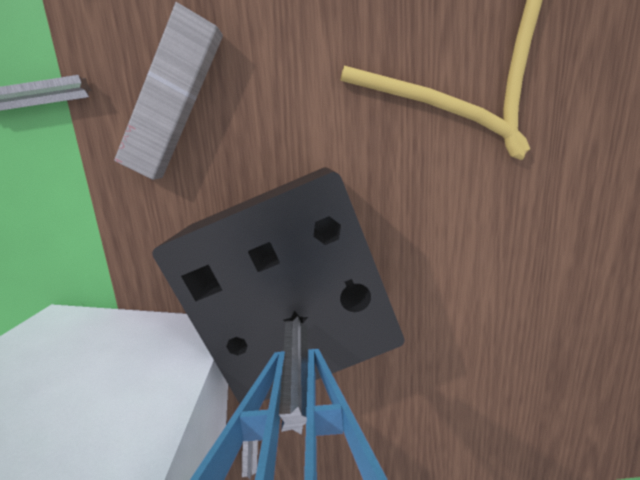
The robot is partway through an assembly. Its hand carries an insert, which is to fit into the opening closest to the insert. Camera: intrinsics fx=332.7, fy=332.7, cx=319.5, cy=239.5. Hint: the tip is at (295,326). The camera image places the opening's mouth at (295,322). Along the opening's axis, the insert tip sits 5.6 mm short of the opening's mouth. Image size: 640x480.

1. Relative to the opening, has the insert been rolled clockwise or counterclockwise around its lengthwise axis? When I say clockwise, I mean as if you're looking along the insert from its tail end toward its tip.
clockwise
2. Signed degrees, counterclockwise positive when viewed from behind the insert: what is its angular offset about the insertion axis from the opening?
-18
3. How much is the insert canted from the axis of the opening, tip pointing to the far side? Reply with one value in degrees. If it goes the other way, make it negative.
0
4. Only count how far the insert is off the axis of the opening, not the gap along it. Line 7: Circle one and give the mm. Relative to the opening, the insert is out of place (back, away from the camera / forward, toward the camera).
Forward, toward the camera, 1.2 mm
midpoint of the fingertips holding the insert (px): (297,356)
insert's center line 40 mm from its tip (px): (294,397)
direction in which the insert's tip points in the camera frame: [-0.07, -0.25, 0.97]
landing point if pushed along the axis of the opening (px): (295,319)
